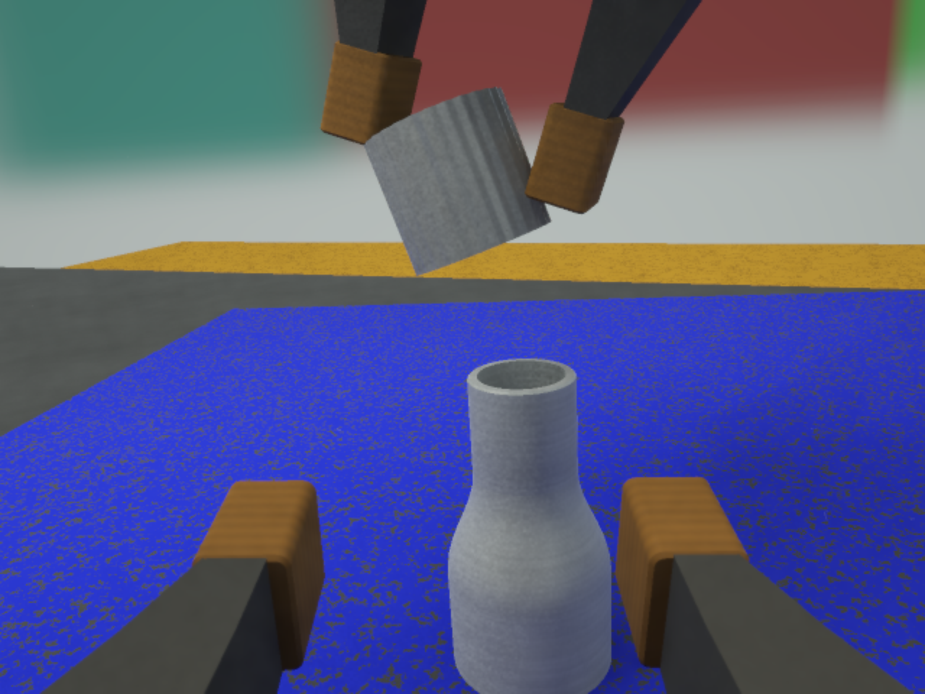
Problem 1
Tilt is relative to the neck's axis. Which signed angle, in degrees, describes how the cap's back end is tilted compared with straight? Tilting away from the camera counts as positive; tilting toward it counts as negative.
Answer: +6°

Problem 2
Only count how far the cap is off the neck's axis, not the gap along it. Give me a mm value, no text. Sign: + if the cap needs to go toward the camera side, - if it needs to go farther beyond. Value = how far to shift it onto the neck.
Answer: 4.2

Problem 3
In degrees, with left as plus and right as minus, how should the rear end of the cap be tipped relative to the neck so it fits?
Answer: -19°

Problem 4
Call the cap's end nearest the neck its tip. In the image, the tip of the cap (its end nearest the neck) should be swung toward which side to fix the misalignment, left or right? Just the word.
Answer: left

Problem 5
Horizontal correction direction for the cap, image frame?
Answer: right

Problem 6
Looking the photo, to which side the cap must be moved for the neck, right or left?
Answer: Right

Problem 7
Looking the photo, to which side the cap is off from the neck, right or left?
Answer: Left
